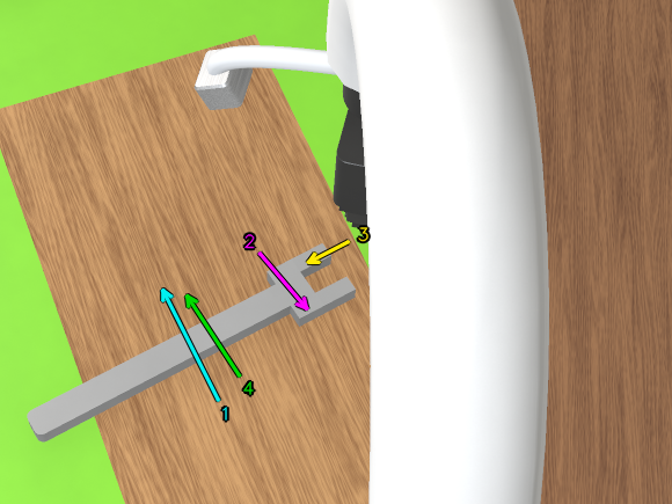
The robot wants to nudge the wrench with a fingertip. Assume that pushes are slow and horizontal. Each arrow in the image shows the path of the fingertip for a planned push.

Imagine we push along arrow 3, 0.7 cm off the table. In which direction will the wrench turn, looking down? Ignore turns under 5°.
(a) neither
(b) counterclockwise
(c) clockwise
a
